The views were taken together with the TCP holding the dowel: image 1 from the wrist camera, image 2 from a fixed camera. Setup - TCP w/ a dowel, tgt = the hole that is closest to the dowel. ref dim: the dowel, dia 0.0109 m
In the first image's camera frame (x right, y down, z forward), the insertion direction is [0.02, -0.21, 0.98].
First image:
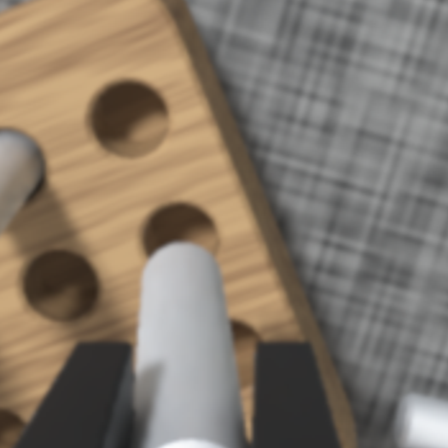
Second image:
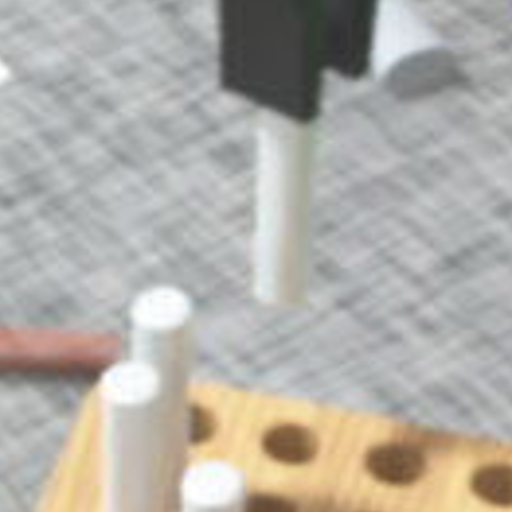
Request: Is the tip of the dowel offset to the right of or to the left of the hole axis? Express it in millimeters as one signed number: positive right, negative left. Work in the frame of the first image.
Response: 1
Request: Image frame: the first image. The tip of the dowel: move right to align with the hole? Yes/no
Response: no
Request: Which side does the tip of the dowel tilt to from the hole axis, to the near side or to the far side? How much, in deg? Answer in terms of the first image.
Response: 4.7° to the far side
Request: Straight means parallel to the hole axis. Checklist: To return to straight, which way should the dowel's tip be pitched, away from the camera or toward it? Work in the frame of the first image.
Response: The tip should be pitched 4.7° toward the camera.
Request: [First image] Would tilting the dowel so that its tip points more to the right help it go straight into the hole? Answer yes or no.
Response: yes
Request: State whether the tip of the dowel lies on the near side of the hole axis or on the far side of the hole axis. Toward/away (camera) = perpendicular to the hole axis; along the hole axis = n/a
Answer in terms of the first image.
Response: near side
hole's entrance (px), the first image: (180, 242)
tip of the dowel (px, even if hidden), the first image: (182, 279)
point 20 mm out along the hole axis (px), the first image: (170, 284)
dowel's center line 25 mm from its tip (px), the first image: (185, 341)
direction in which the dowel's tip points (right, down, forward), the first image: [-0.07, -0.15, 0.99]
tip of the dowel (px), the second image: (281, 295)
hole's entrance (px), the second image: (292, 441)
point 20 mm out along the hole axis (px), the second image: (296, 372)
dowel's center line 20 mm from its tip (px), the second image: (285, 214)
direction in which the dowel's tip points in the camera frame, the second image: [0.05, 0.77, 0.64]
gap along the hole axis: 35 mm
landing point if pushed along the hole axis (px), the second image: (275, 420)
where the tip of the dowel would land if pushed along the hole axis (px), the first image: (198, 205)
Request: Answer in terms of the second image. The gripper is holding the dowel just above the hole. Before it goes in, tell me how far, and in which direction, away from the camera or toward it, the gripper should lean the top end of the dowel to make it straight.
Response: 6.2 degrees, toward the camera
